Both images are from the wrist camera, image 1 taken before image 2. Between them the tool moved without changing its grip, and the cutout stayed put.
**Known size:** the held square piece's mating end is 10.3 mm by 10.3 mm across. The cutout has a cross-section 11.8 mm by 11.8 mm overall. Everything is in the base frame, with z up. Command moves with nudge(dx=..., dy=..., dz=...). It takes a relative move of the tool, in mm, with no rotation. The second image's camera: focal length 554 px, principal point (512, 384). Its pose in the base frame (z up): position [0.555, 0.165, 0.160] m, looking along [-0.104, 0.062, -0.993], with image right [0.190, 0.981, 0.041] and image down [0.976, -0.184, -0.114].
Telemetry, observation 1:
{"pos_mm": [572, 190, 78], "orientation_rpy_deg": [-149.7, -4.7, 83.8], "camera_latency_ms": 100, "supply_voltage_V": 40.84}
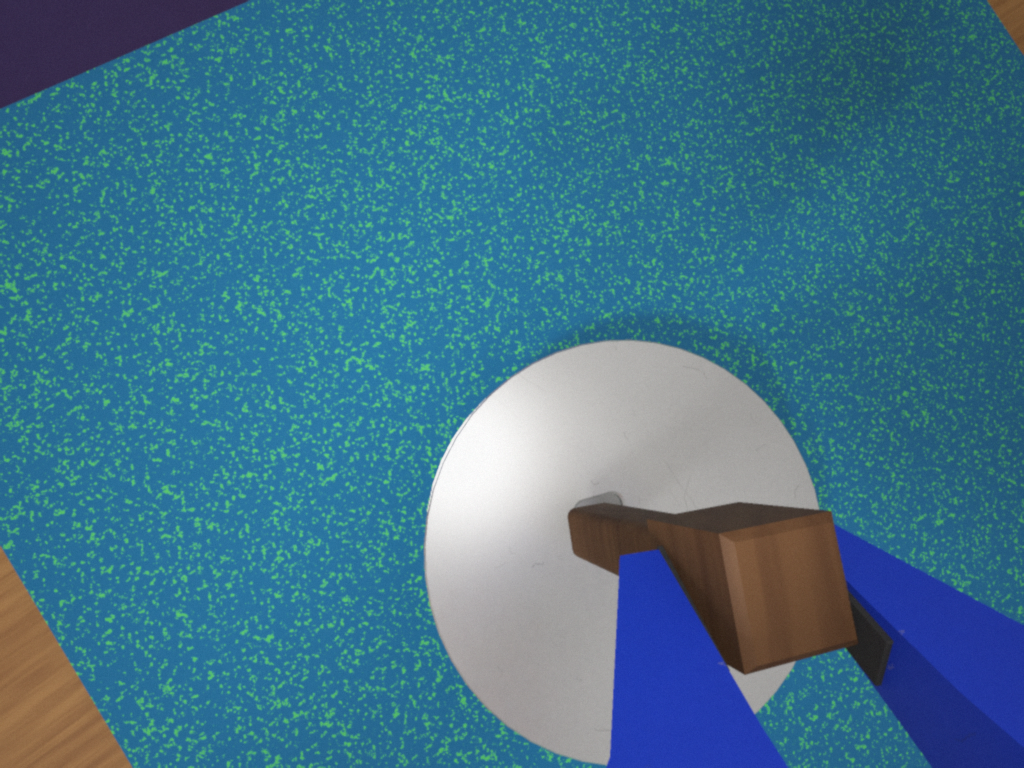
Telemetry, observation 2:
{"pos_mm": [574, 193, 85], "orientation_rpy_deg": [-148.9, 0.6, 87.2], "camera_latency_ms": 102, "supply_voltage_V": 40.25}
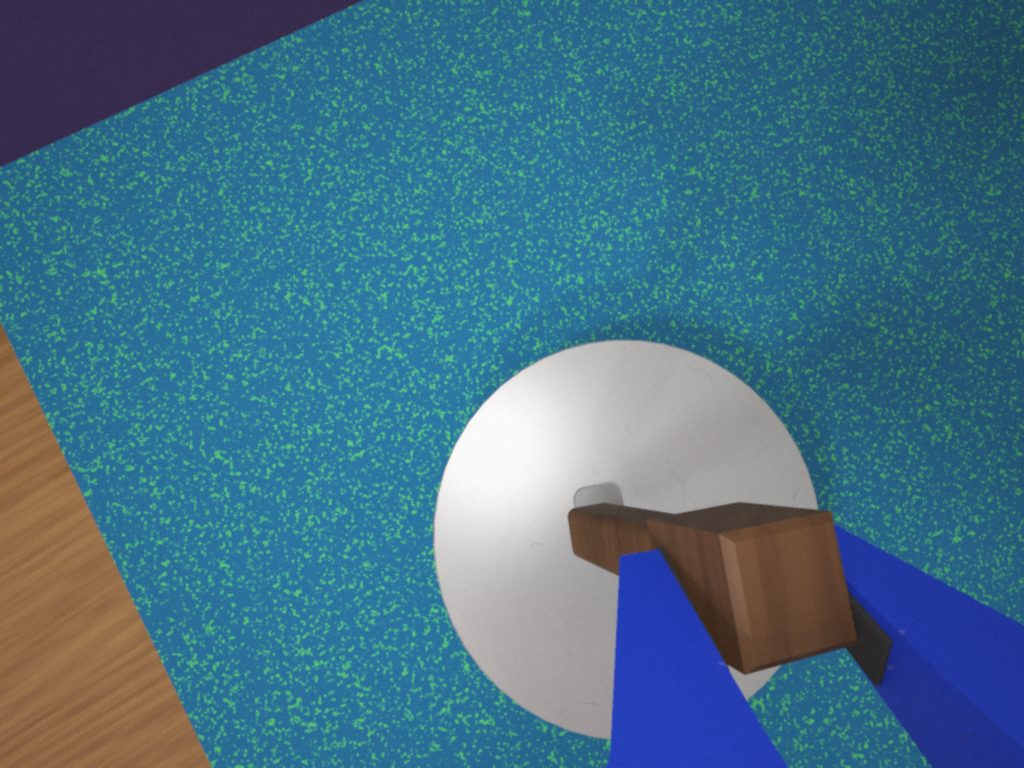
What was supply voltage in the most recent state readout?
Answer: 40.25 V

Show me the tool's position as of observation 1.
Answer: [572, 190, 78]
